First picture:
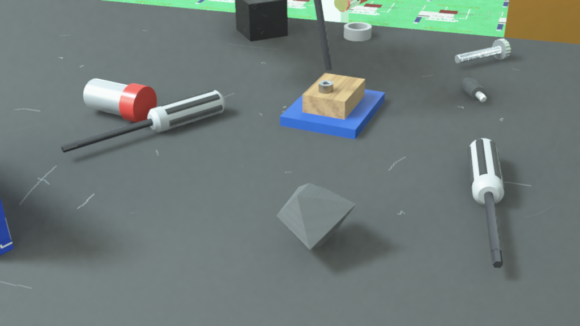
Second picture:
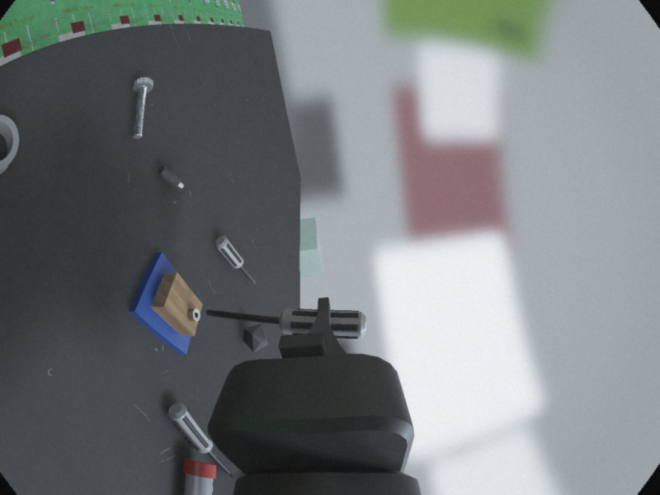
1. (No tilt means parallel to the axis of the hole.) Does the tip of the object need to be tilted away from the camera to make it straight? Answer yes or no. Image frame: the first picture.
yes
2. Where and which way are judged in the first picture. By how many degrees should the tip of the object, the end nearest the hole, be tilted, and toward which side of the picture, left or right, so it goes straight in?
9° to the left
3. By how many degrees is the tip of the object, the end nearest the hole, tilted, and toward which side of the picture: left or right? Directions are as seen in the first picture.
9° to the right
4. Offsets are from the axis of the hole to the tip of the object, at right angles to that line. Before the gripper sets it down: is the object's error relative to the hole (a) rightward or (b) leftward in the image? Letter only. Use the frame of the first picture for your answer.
a
